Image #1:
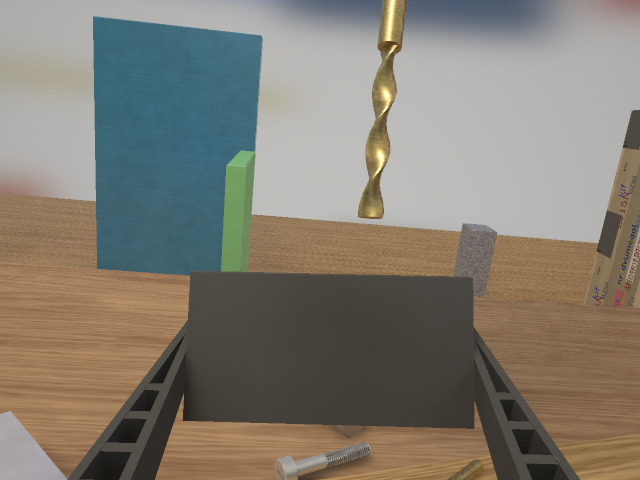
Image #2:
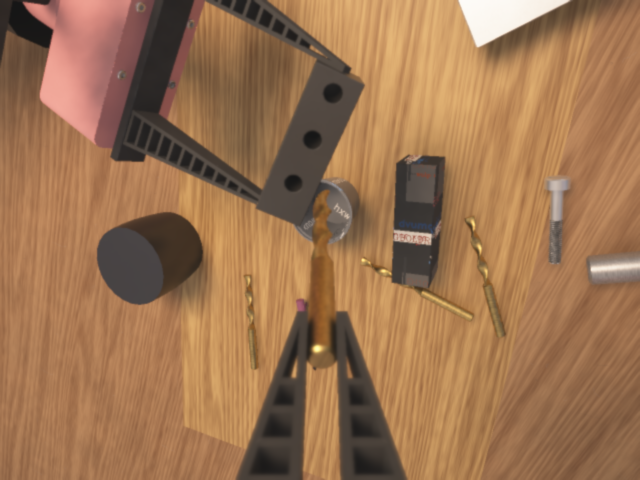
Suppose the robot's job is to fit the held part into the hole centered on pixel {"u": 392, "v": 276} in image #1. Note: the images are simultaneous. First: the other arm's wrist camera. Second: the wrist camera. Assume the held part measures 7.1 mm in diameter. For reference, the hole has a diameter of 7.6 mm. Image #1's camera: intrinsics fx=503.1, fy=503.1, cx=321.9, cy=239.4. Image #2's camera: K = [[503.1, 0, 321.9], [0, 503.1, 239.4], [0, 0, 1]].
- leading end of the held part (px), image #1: (370, 217)
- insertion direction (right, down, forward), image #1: [-0.02, 0.99, -0.11]
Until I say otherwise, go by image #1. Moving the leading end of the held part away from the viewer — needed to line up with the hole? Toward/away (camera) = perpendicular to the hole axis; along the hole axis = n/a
no
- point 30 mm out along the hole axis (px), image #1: (393, 160)
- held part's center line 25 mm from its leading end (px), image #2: (322, 225)
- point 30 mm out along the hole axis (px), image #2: (289, 207)
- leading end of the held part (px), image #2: (322, 195)
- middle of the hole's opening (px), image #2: (293, 183)
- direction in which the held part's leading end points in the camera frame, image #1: [-0.12, 0.98, -0.15]
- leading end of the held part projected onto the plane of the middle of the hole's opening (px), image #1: (369, 278)
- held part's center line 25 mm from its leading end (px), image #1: (379, 131)
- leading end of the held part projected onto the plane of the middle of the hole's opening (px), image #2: (322, 183)
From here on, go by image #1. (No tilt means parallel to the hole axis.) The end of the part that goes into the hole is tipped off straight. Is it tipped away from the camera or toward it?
toward
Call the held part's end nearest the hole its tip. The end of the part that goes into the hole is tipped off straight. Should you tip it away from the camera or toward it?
away
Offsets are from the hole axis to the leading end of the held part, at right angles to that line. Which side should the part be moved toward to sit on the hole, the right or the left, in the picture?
right
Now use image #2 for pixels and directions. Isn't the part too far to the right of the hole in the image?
Yes
